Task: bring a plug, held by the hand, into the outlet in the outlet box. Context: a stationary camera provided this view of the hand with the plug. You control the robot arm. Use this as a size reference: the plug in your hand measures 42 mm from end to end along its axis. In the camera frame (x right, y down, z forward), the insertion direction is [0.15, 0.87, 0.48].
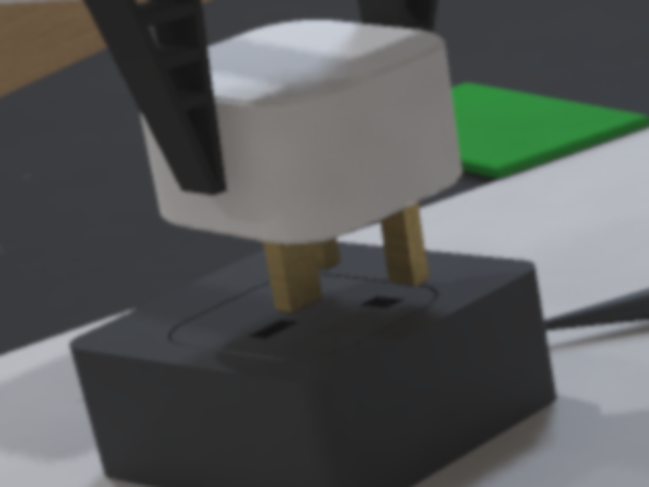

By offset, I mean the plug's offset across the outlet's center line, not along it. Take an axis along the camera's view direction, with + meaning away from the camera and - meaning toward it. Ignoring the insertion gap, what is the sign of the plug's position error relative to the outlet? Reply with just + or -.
-
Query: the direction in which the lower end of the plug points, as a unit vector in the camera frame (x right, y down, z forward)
[0.10, 0.86, 0.51]
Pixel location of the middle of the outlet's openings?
[302, 314]
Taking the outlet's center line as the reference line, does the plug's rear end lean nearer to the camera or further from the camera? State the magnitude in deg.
2° nearer
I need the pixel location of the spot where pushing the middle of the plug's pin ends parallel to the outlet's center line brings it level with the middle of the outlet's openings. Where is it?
[333, 314]
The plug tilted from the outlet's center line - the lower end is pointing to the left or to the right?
Left
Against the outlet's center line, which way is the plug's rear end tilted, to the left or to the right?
Right
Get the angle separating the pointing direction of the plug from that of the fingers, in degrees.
3
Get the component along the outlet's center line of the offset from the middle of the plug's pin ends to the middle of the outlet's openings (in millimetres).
4.4
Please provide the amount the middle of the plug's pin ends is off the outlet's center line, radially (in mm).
6.6
